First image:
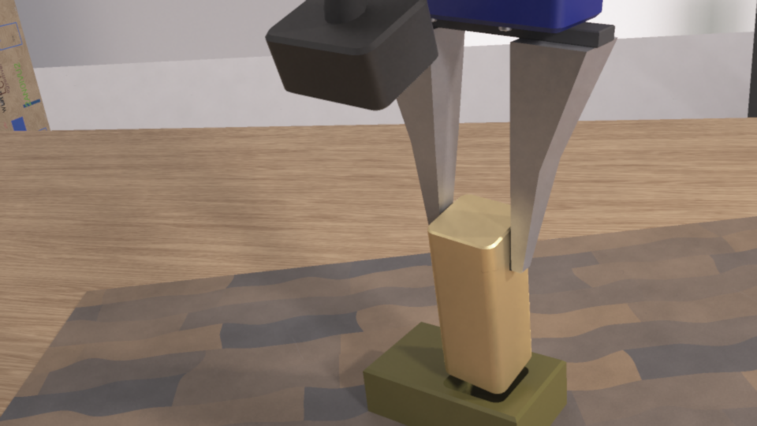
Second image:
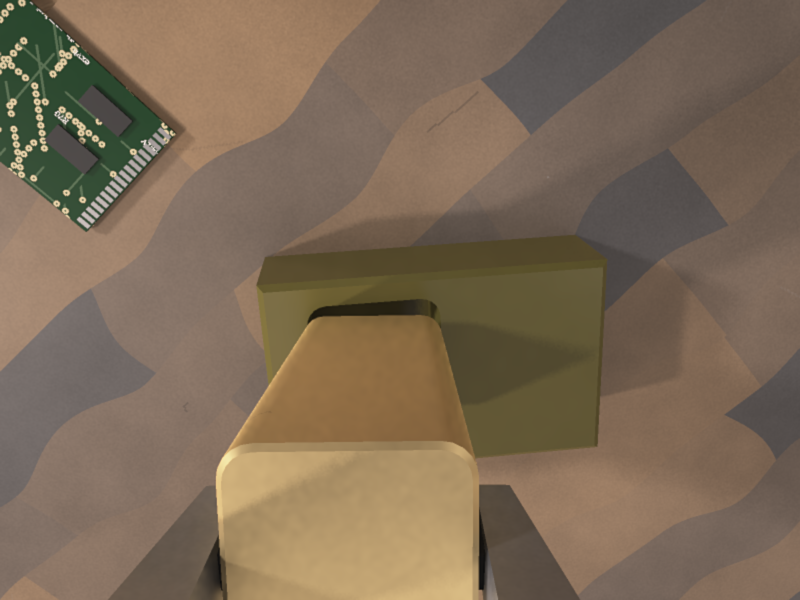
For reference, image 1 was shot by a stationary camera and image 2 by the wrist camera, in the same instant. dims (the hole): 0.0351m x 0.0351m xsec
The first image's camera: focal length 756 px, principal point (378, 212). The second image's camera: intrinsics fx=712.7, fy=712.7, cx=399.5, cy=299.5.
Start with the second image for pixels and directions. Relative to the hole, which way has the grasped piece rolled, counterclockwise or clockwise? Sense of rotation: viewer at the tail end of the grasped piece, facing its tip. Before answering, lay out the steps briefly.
Across its tip, its midline runs from (310, 382) to (438, 380)
Matched to the hole, that would run from (310, 384) to (438, 377)
So it's rolled about 2° clockwise
=> Clockwise
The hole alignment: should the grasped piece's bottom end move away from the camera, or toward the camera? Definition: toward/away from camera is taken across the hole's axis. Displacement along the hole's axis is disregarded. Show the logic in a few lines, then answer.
The second image: tip at (374, 381), hole at (377, 364)
The first image: tip at (488, 362), hole at (486, 376)
Let g be the gap along the axis, d the offset away from the second image's camera, and s the offset to the right in the second image
s ≈ -1.4 mm
In the second image it looks 4.3 mm out along the axis: 0.42 g + 0.91 d + 0.01 s = 4.3
In the first image it looks 7.0 mm out along the axis: 0.82 g + 0.51 d + 0.26 s = 7.0
Solving: g = 8.5 mm, d = 0.8 mm
=> Toward
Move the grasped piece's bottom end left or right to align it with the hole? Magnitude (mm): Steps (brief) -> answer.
Tip at (374, 381), hole at (377, 364)
Gap along the axis ≈ 8.4 mm
Pushed straight in, it lands at (372, 367)
Its miss has a component of 5.2 px left
Scale that way ≈ 3.74 px/mm
Offset = 5.2 / 3.74 = 1.4 mm
=> Right, 1.4 mm
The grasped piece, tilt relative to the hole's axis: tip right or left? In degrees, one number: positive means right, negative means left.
4
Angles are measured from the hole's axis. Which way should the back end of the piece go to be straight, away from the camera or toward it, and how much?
Away from the camera, 11 degrees.
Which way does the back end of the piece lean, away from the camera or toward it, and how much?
Toward the camera, 11 degrees.
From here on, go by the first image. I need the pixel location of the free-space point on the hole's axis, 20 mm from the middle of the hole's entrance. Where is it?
(484, 343)
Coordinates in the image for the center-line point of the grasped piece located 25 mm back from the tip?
(485, 326)
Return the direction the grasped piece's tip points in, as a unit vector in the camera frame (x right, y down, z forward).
[0.14, 0.83, 0.54]
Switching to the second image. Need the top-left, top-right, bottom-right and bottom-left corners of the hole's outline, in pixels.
(305, 307), (440, 297), (443, 416), (317, 427)
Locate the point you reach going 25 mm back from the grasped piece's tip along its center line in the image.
(369, 412)
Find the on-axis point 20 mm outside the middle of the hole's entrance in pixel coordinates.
(382, 398)
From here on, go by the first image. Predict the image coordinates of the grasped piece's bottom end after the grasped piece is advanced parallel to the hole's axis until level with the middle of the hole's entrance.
(489, 376)
